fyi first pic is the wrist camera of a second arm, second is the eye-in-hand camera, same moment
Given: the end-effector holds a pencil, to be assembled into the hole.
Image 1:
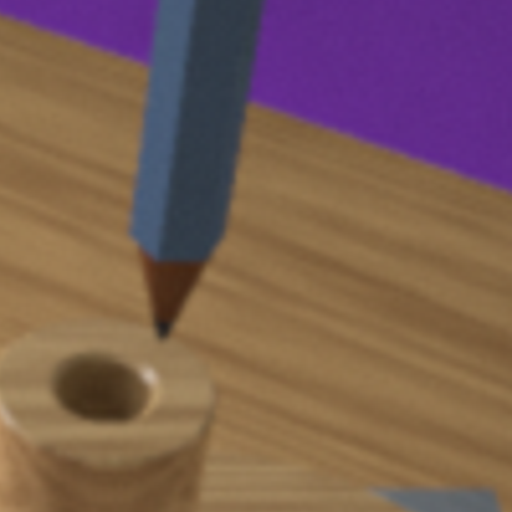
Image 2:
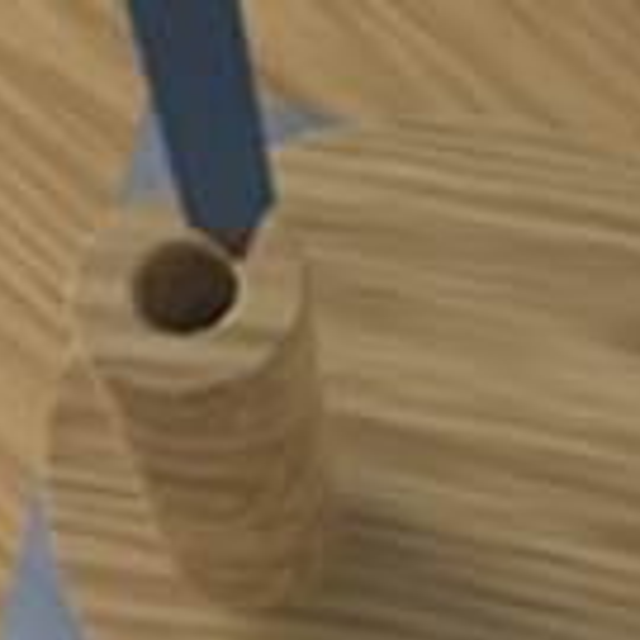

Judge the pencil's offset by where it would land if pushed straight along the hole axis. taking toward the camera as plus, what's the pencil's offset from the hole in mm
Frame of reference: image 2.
+1.4 mm

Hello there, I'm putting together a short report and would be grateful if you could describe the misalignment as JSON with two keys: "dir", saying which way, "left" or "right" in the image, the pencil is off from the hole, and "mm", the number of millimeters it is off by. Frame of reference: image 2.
{"dir": "right", "mm": 5.9}

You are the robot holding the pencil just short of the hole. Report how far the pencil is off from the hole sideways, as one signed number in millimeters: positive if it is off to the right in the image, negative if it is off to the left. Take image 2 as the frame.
+5.9 mm

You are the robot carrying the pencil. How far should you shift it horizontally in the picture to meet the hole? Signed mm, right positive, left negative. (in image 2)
-5.9 mm
